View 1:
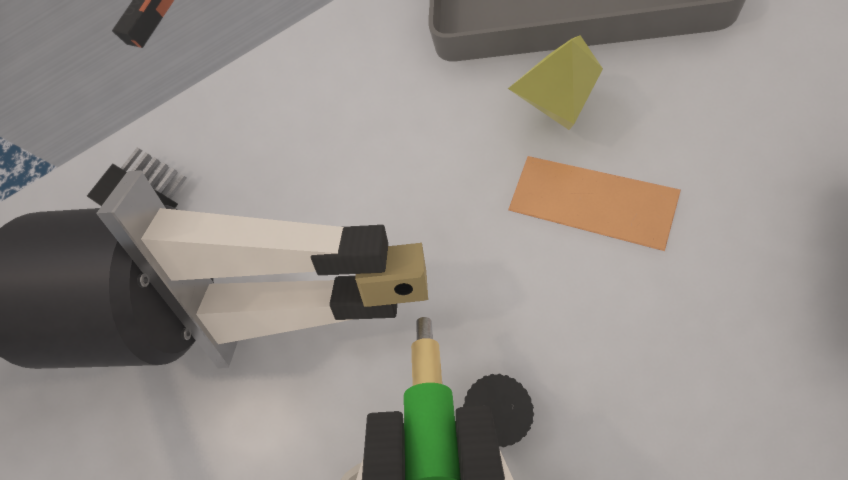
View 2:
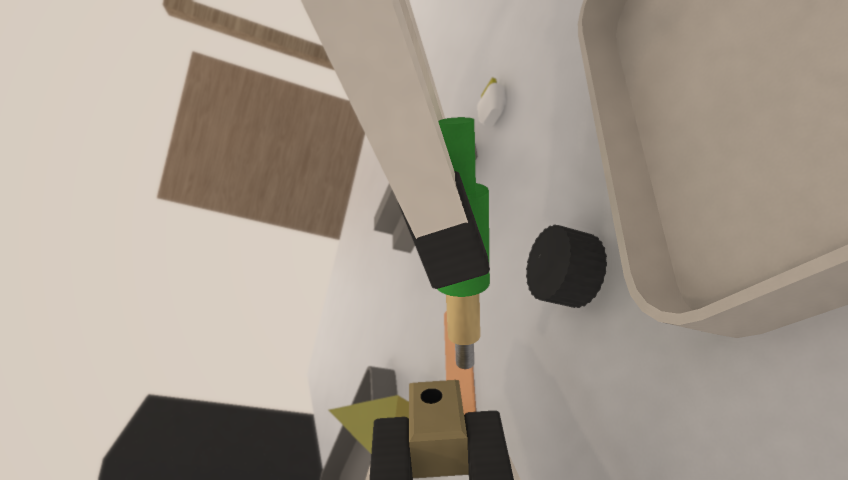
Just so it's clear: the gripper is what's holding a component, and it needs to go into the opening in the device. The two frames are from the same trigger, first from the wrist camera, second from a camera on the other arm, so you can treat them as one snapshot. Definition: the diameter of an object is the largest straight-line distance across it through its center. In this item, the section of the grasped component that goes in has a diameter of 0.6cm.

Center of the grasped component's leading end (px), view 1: (423, 321)
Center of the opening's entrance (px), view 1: (403, 289)
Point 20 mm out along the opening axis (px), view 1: (404, 335)
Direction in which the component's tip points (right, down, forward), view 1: [-0.05, -0.71, 0.71]
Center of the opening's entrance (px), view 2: (431, 395)
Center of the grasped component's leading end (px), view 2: (465, 363)
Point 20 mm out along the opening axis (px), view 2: (427, 343)
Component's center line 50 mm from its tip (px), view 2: (459, 217)
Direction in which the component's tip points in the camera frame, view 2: [0.06, 0.91, 0.40]
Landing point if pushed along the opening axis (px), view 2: (465, 380)
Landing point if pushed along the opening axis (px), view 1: (422, 306)
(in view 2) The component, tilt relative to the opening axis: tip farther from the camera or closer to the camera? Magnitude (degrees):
0°
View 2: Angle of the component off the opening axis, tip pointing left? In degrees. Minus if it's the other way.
0
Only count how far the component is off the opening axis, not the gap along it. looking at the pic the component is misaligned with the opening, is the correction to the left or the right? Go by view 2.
to the left
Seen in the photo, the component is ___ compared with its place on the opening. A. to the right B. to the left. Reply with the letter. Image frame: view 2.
A
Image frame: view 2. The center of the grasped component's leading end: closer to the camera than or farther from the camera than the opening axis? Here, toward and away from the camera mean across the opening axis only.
Farther
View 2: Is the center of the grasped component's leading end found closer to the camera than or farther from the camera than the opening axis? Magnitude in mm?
Farther, 6.3 mm
